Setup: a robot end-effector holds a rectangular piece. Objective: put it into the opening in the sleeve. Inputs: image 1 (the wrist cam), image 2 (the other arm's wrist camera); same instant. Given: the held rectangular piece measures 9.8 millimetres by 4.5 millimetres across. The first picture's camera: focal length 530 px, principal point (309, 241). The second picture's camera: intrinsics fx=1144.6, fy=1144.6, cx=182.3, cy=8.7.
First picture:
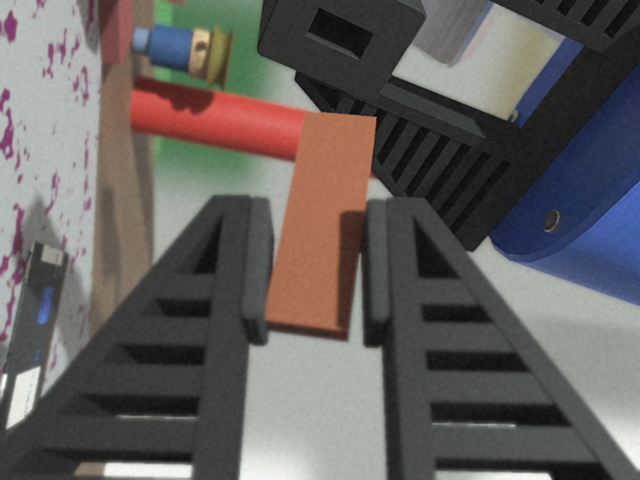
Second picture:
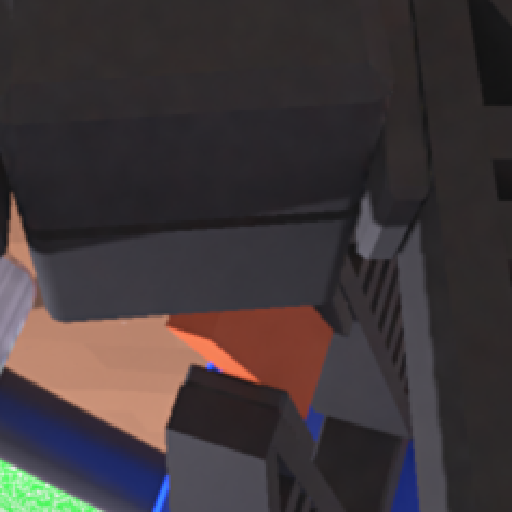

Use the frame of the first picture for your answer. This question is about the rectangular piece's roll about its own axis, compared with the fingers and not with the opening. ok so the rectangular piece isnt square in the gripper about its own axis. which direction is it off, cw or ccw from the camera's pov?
ccw
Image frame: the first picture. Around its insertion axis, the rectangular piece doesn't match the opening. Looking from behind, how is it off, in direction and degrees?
Counter-clockwise by 27°
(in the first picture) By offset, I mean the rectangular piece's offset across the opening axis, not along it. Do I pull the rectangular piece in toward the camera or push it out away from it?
Pull it in toward the camera, 1.8 mm.
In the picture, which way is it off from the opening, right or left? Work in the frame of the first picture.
left
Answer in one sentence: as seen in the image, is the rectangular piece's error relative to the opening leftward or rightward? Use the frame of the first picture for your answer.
Its error is leftward.
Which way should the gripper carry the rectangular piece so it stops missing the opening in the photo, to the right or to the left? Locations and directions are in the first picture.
It should carry it to the right.
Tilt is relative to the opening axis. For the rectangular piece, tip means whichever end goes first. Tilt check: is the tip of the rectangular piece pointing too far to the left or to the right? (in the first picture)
right
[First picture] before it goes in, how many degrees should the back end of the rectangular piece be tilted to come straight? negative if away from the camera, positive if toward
+17°
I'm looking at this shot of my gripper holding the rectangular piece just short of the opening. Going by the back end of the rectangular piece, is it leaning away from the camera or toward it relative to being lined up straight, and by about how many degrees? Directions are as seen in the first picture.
Away from the camera, 17°
